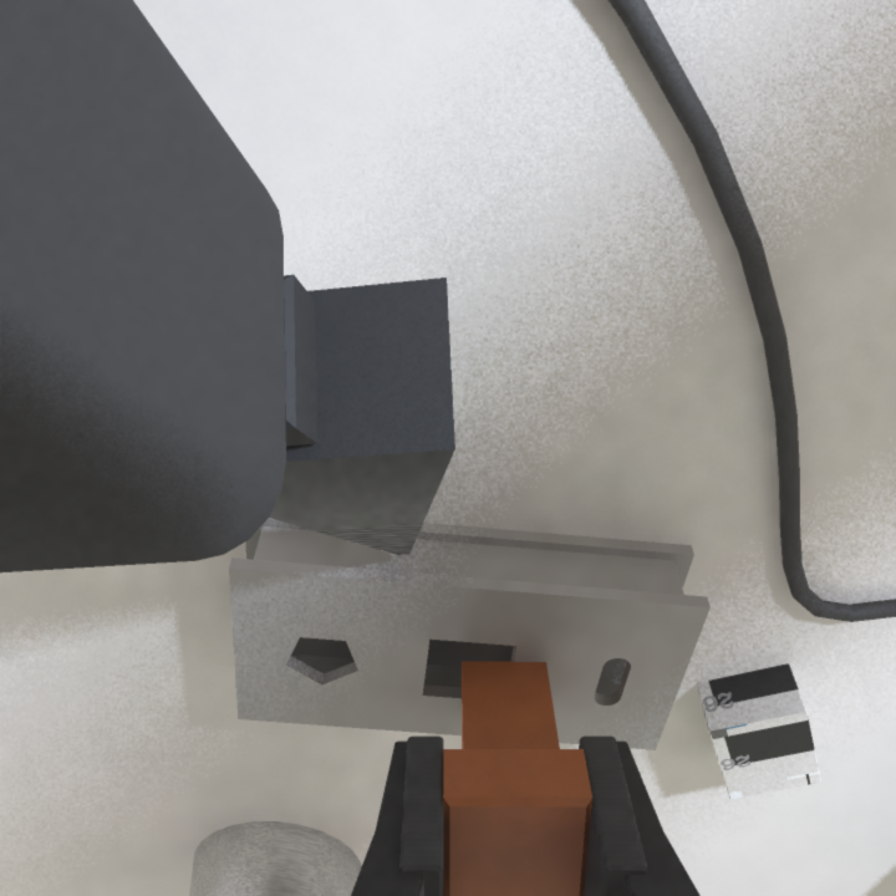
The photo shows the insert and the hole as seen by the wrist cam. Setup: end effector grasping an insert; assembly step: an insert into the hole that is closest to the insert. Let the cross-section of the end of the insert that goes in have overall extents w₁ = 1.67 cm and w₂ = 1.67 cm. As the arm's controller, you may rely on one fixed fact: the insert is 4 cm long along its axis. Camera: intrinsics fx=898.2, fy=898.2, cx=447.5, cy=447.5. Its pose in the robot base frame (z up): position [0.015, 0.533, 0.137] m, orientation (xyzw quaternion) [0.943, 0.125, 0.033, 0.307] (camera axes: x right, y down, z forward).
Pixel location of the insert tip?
(503, 695)

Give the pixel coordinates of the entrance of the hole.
(468, 671)

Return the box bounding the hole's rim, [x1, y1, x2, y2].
[422, 639, 516, 701]

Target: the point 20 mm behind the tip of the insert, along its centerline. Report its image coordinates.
(508, 767)

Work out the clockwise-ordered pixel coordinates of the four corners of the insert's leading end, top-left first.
(461, 661), (546, 661), (542, 728), (461, 728)

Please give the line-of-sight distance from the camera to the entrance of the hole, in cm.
18.6 cm

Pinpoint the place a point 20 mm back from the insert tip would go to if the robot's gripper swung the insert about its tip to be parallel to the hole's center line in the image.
(506, 783)

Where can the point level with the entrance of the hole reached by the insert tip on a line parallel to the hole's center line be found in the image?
(502, 687)

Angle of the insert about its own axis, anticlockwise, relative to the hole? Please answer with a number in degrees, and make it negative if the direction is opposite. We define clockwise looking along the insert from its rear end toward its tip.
5.8

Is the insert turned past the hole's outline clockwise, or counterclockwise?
counterclockwise

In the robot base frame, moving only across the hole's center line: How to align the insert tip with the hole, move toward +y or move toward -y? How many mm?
+y, 3 mm

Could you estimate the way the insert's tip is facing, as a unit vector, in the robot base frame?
[0.04, -0.21, -0.98]

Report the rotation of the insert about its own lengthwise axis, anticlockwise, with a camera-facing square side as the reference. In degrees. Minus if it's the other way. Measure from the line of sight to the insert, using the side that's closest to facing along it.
-5.1

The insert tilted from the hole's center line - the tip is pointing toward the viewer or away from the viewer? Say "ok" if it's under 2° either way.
away

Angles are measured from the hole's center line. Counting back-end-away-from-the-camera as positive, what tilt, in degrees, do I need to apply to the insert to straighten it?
12.2 degrees

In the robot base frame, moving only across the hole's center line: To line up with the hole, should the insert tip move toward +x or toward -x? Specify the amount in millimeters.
-x, 8 mm

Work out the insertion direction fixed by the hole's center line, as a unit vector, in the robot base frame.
[0.00, 0.00, -1.00]

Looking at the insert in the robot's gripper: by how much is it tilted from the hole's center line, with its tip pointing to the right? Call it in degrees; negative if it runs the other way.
-1.1

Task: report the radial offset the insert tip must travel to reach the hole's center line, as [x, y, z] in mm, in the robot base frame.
[-8.1, 2.9, 0.0]

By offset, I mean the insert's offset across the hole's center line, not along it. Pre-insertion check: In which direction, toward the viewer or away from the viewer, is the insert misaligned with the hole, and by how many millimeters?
Away from the viewer, 5 mm

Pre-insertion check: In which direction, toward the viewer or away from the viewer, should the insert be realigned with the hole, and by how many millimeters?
Toward the viewer, 5 mm

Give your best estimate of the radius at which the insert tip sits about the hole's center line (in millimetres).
9 mm
